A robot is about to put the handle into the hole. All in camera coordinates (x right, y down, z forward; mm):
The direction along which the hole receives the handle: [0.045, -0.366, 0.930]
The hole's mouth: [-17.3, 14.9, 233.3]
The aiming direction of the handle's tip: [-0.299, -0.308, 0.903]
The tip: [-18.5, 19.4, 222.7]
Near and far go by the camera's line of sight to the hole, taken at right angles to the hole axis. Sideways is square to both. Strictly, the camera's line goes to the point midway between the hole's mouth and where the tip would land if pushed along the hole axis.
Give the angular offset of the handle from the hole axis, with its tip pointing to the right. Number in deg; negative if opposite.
-19
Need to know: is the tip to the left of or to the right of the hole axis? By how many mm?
0.6 mm left
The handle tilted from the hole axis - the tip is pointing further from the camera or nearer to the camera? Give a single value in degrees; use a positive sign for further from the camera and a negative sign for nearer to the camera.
8
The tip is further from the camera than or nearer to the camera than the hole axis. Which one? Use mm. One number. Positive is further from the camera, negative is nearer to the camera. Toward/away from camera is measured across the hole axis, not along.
0.5
